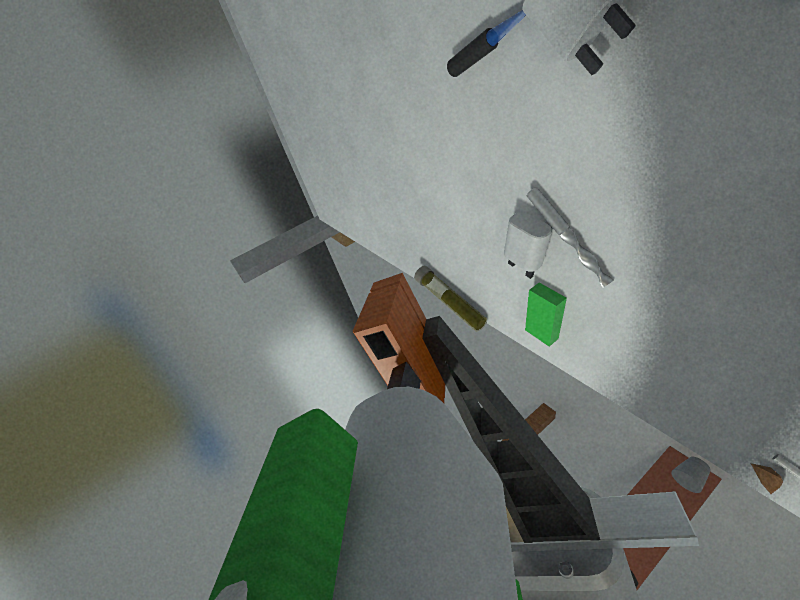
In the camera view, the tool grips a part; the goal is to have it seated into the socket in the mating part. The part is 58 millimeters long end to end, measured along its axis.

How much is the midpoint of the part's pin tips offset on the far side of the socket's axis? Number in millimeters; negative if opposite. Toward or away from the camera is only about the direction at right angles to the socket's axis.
5.4
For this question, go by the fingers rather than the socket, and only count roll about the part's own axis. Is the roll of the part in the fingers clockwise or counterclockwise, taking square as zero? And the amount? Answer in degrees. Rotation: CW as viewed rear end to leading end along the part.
0°
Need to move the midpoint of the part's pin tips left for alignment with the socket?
Yes
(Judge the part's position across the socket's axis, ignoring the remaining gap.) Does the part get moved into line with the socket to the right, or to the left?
left
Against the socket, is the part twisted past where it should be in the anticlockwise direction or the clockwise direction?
anticlockwise
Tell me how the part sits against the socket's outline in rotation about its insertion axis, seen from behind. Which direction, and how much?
Counterclockwise, 11 degrees
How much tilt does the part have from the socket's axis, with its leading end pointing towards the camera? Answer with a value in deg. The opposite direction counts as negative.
-10
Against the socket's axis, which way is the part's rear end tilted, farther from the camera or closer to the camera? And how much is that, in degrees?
Closer, 10°
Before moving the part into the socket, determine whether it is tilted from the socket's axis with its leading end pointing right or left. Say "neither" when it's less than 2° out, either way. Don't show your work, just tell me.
neither
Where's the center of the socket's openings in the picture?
(400, 378)
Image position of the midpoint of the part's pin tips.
(431, 405)
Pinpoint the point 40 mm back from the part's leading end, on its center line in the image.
(415, 581)
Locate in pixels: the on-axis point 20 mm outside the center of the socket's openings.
(385, 449)
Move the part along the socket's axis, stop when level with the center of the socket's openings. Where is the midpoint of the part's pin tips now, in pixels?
(432, 399)
